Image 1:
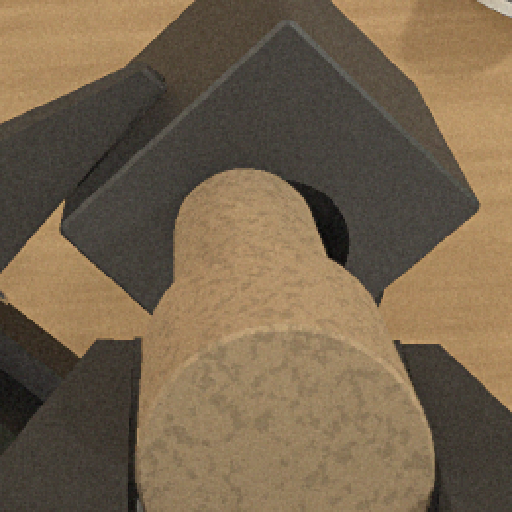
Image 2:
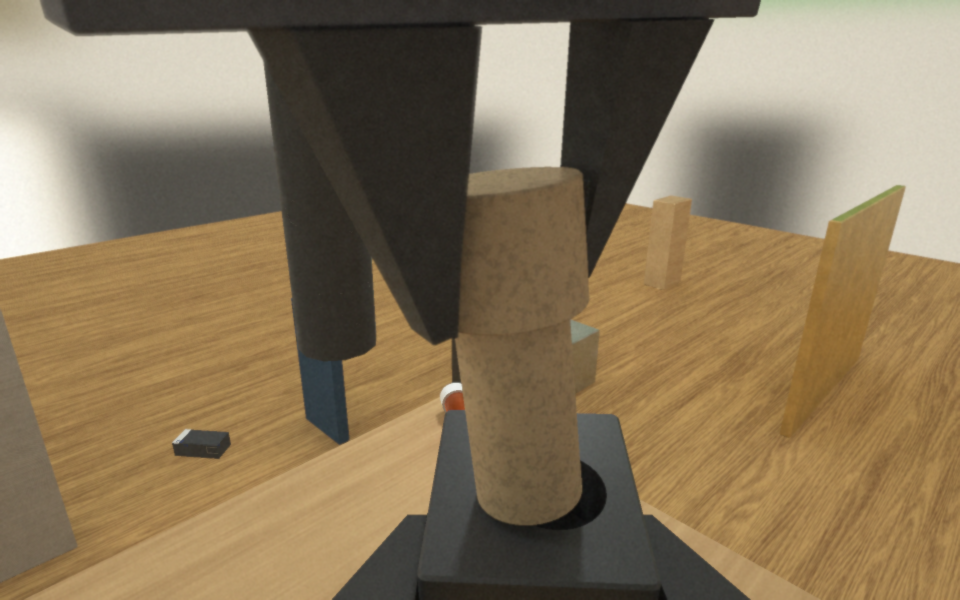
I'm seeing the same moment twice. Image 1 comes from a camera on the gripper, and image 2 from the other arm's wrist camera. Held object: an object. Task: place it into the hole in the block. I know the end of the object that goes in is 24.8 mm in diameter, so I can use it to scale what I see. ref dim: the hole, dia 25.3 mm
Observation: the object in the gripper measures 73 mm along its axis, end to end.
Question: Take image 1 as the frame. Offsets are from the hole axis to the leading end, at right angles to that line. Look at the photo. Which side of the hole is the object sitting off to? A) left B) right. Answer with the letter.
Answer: A
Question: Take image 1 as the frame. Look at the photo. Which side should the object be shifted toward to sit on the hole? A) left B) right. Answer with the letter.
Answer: B
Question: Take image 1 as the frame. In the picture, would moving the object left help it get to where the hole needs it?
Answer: No
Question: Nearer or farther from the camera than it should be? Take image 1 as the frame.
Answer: nearer
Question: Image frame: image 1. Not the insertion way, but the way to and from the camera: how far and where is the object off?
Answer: 3.4 mm too close to the camera
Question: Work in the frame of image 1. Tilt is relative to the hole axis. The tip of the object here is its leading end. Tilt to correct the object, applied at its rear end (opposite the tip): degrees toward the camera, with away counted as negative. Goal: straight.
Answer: -9°
